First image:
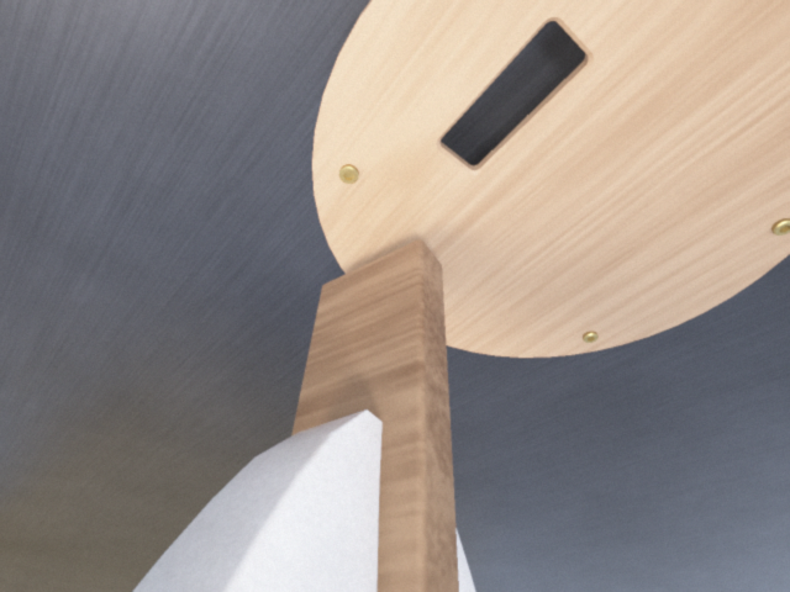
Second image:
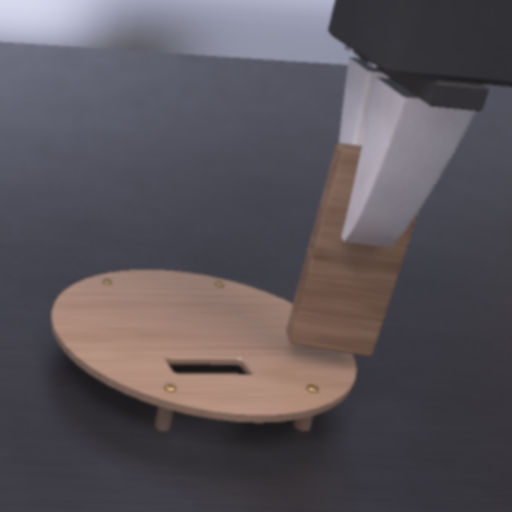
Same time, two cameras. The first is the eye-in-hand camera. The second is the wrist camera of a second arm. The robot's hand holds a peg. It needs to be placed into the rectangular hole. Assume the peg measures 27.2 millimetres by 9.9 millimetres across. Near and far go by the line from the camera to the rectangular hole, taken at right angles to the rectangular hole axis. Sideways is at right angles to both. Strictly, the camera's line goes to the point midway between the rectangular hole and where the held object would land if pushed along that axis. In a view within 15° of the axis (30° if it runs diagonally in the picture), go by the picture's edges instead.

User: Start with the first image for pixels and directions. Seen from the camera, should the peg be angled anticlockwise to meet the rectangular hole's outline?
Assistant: Yes
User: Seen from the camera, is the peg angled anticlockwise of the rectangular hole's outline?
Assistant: No
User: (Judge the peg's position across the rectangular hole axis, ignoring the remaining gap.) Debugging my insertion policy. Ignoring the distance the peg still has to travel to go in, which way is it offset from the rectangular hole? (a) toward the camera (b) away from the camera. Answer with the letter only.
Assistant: b
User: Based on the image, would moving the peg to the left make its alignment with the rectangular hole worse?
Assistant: Yes
